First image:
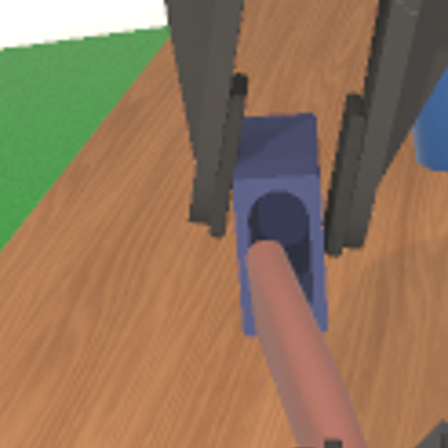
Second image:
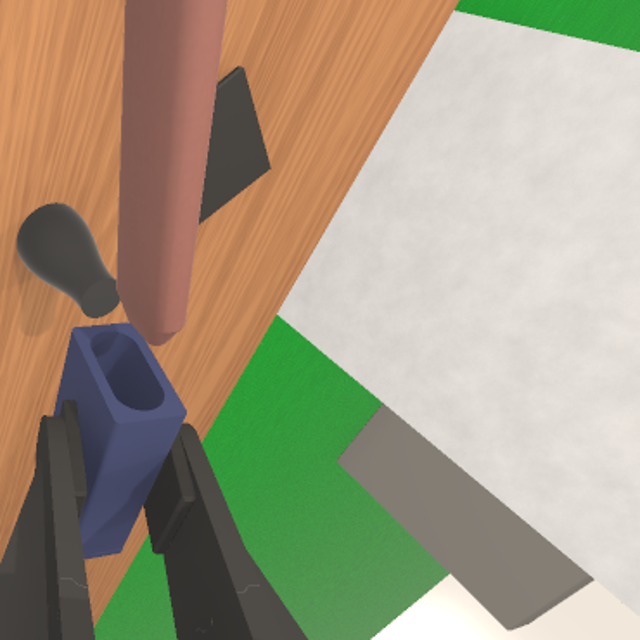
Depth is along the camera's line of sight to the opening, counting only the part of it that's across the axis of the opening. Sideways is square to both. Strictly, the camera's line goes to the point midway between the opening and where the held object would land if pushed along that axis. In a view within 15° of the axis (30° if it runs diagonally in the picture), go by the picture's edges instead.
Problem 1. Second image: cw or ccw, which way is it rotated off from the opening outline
ccw
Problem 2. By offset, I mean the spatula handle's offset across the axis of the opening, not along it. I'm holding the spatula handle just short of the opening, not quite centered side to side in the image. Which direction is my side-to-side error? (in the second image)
Rightward.
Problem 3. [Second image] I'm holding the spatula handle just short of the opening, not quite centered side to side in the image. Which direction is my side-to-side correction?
Leftward.
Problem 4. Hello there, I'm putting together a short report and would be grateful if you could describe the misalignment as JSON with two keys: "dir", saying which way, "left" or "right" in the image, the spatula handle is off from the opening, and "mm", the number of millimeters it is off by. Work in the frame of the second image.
{"dir": "right", "mm": 1}
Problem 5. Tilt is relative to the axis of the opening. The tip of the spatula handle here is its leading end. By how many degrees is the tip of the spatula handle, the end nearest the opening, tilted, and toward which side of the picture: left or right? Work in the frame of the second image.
11.7° to the right
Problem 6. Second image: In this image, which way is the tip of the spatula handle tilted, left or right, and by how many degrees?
Right, 11.7 degrees
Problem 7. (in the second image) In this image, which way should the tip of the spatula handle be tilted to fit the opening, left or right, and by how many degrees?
Left, 11.7 degrees
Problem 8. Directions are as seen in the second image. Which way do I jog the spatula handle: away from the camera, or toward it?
toward
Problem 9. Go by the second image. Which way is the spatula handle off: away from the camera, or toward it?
away
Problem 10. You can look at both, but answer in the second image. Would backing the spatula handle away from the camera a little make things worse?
Yes
